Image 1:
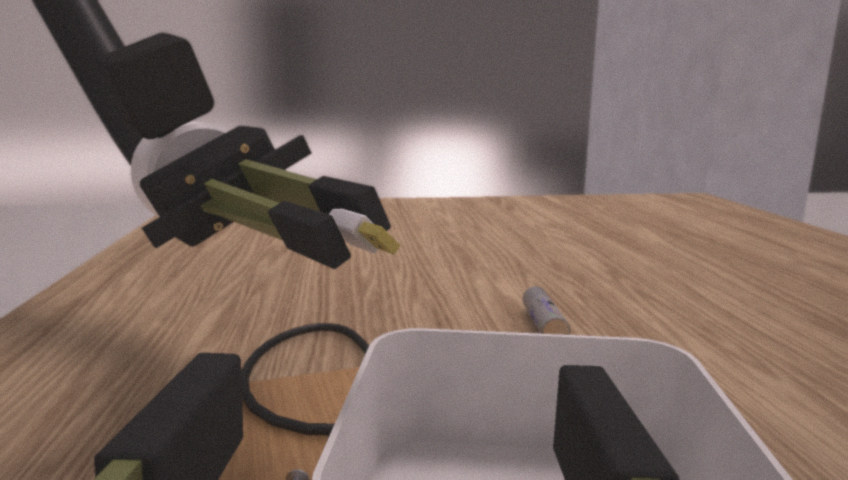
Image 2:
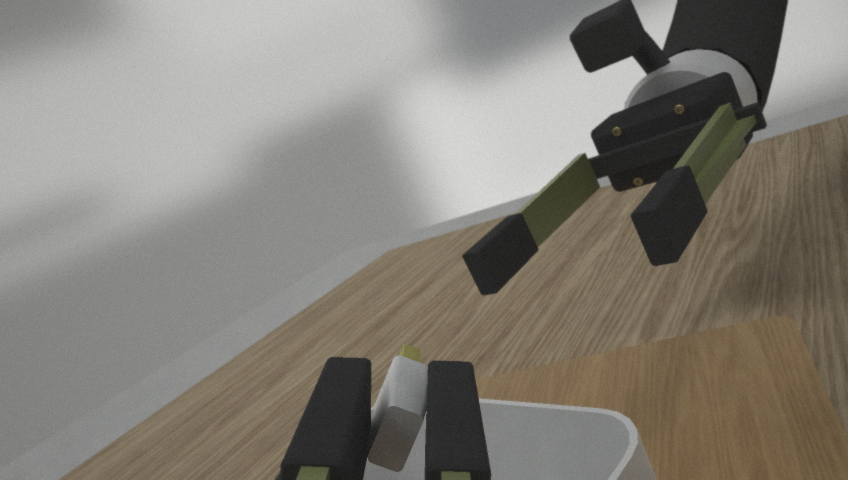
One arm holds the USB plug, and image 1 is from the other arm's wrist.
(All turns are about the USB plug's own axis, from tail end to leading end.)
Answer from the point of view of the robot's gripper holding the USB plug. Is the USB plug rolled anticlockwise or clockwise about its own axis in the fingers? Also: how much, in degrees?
clockwise, 20 deg

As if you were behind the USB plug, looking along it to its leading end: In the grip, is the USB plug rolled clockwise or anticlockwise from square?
clockwise

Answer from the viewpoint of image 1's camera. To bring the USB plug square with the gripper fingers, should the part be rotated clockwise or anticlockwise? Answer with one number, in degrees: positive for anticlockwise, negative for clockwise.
-20

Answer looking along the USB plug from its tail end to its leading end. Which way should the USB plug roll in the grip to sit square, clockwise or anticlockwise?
anticlockwise
